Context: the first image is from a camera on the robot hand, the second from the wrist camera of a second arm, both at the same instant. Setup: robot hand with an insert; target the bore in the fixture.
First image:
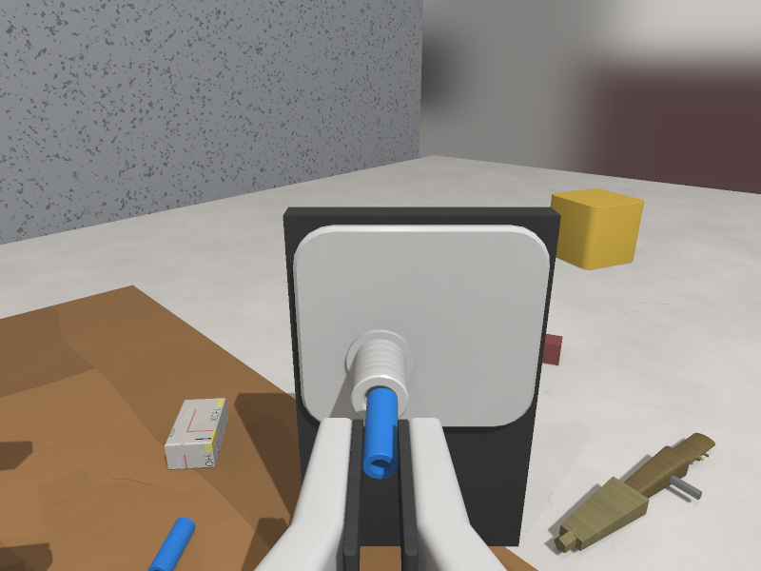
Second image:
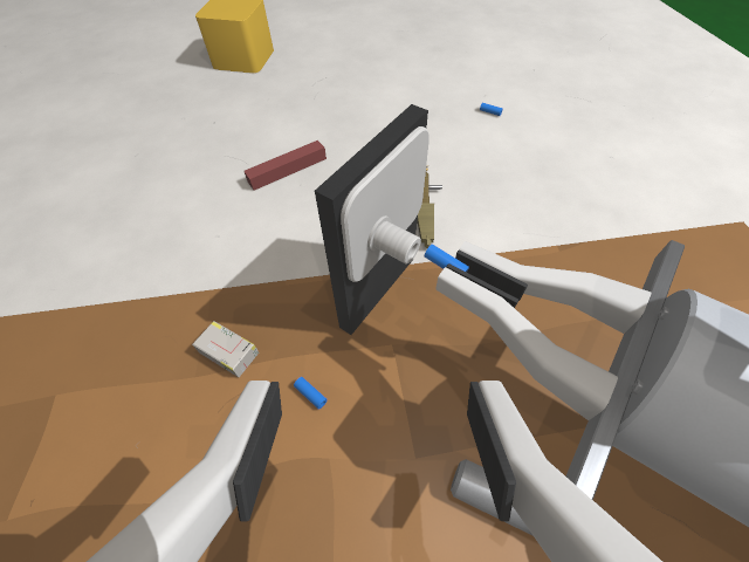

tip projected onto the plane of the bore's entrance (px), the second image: (414, 243)
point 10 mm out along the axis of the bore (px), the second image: (432, 261)
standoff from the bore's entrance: 7.1 mm
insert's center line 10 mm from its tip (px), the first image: (381, 433)

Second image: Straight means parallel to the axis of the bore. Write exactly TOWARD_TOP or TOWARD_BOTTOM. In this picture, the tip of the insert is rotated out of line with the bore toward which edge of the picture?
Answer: TOWARD_TOP

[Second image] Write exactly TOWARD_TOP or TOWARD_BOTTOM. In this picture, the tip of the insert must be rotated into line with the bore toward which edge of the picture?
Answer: TOWARD_BOTTOM
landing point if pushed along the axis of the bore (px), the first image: (382, 382)
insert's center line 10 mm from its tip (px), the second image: (447, 262)
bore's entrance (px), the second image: (413, 251)
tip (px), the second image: (428, 250)
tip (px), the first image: (382, 400)

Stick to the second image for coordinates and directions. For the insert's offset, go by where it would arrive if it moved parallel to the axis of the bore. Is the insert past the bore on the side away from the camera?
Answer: No
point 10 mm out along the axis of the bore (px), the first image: (379, 427)

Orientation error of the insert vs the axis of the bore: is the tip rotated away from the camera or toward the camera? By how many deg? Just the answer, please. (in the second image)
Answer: 4 deg toward

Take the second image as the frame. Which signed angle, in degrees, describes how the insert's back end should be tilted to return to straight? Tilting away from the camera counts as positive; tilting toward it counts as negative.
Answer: -4°
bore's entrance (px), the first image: (379, 400)

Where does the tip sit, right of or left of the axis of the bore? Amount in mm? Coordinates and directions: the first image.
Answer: 0.6 mm right

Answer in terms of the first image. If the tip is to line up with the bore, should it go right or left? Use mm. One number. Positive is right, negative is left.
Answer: -0.6
